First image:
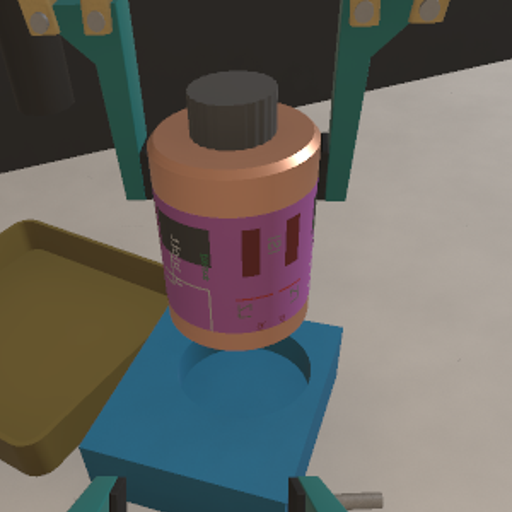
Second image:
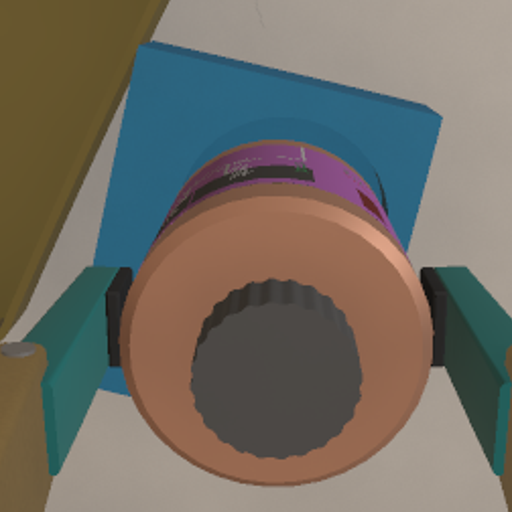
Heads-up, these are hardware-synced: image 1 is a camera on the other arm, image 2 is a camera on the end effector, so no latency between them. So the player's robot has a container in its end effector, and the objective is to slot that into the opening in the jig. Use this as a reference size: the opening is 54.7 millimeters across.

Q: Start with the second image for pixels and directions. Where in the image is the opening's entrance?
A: (282,222)
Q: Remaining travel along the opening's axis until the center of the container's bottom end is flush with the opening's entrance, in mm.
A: 30.2 mm
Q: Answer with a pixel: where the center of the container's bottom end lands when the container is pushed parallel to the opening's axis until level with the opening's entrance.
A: (276,219)
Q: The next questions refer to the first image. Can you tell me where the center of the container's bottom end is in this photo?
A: (238,308)
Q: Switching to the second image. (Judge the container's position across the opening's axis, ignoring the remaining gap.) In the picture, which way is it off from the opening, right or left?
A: left
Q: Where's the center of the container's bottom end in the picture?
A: (276,249)
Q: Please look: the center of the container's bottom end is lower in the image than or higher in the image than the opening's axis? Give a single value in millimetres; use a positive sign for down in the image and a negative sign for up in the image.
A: -0.7
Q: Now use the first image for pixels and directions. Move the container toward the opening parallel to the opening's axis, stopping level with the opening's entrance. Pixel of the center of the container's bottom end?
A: (240,366)
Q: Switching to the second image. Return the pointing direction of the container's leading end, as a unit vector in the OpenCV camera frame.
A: [0.00, -0.16, 0.99]
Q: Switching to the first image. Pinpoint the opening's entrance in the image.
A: (243,367)
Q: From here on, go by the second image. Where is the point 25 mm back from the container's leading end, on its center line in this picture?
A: (276,281)
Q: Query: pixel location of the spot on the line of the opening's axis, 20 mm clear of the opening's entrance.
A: (282,241)
